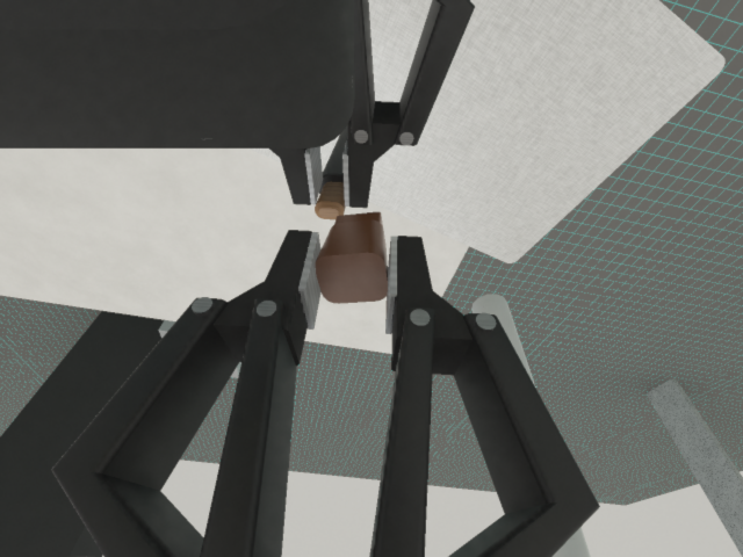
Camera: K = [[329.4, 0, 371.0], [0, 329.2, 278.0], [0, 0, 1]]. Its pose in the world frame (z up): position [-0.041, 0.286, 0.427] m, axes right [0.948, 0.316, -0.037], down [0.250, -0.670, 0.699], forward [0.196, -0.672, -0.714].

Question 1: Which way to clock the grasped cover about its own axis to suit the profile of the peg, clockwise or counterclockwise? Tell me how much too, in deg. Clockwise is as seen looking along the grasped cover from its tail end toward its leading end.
clockwise, 10.1 degrees
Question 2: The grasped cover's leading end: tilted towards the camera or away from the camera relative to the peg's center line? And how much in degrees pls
towards, 0.6 degrees
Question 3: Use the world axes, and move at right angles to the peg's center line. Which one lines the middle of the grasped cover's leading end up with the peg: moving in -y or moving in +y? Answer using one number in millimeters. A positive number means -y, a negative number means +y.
4
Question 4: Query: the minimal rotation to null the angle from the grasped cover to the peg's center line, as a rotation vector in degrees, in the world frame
[-1, 1, 0]
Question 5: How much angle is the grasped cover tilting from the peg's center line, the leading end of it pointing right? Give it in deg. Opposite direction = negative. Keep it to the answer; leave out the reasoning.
0.7
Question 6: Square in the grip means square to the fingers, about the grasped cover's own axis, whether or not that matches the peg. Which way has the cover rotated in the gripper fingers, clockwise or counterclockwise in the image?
Counterclockwise
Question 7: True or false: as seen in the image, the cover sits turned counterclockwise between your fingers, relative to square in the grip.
True
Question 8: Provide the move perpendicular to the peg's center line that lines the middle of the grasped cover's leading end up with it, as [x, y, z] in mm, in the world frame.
[-13.1, -4.0, -0.2]
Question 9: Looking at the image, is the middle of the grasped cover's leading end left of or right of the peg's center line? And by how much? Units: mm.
right, 13 mm
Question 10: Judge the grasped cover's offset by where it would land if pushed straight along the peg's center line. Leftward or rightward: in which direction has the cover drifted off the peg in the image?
Rightward
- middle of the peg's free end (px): (328, 213)
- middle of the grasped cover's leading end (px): (361, 228)
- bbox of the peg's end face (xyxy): [318, 208, 338, 217]
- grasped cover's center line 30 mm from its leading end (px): (352, 278)
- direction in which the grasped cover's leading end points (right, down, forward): [0.06, -0.62, 0.78]
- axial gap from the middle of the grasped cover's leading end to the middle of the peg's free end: 11 mm
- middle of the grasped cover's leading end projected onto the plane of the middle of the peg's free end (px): (363, 214)
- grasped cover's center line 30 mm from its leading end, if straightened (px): (353, 277)
